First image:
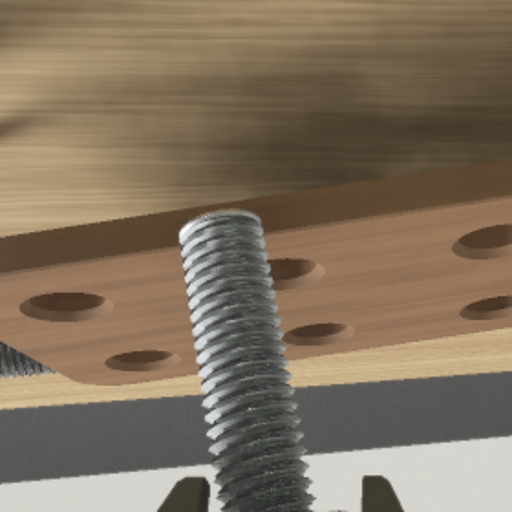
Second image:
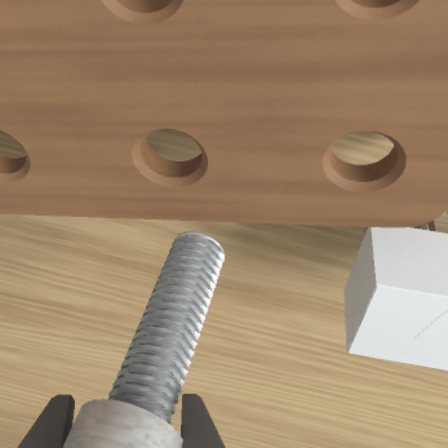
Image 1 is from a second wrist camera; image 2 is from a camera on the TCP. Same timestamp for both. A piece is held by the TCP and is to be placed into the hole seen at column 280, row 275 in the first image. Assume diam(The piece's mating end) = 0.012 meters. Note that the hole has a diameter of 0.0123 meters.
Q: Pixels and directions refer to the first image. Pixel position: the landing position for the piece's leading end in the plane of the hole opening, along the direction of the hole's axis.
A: (220, 220)
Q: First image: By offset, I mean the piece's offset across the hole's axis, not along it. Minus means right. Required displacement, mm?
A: -9 mm
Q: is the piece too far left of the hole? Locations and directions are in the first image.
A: yes
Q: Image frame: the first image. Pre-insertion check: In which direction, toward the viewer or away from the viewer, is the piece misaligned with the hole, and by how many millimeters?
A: Toward the viewer, 24 mm
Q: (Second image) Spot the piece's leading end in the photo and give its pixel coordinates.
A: (199, 249)
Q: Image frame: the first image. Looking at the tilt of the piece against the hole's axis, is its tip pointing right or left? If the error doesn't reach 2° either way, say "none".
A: left
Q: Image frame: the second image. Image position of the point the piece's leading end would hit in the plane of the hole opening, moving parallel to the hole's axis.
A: (199, 246)
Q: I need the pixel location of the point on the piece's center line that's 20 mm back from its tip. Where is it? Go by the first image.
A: (243, 362)
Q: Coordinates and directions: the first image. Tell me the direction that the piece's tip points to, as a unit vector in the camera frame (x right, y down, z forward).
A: [-0.25, -0.83, 0.49]
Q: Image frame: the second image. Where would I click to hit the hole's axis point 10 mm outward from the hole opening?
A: (159, 194)
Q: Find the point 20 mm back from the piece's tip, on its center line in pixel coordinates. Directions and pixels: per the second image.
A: (170, 326)
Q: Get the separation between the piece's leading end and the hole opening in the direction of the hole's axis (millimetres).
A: 1
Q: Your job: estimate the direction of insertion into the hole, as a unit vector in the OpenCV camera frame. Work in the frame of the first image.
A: [-0.12, -0.86, 0.50]
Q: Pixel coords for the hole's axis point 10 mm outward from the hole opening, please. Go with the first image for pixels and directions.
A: (283, 333)
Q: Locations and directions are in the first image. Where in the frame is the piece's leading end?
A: (220, 226)
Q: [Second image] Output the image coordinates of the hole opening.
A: (169, 159)
